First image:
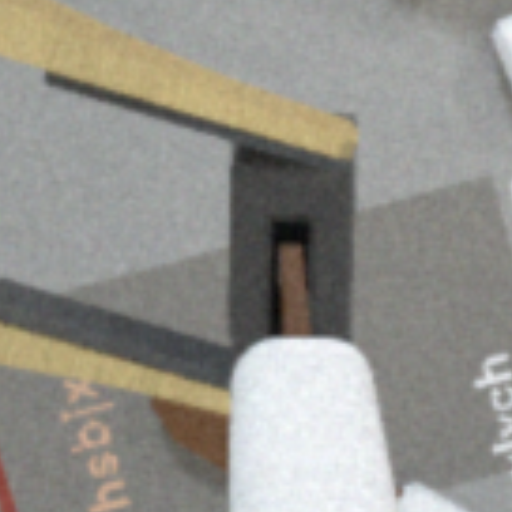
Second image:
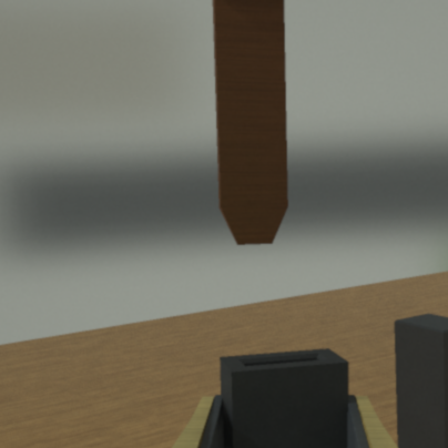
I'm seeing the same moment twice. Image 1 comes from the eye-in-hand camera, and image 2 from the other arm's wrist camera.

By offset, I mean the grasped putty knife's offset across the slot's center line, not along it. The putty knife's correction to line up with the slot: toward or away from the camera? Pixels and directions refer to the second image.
Away
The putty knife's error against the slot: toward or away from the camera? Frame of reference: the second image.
Toward
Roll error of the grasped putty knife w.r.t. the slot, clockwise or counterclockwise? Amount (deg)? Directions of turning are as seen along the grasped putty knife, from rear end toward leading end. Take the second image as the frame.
1° counterclockwise
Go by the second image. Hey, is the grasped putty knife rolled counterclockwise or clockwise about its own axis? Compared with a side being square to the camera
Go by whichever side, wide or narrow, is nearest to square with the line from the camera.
Counterclockwise
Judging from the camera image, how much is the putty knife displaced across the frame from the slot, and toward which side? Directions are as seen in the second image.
5.9 mm toward the left
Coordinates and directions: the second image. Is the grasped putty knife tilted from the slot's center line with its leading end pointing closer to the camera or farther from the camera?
Closer
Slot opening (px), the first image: (288, 293)
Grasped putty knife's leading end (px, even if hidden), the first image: (289, 297)
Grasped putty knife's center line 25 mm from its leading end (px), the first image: (294, 359)
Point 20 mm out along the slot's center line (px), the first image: (286, 336)
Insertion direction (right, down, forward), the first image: [-0.01, -0.22, 0.98]
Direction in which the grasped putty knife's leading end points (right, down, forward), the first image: [-0.05, -0.22, 0.97]
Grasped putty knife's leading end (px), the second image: (254, 244)
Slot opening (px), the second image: (283, 359)
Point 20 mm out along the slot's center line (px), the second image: (282, 271)
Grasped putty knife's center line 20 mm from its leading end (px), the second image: (252, 151)
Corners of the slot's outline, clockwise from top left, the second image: (243, 360), (316, 354), (323, 358), (247, 365)
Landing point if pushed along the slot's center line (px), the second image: (256, 361)
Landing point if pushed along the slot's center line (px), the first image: (292, 244)
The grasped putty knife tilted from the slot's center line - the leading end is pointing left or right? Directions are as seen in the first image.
Left
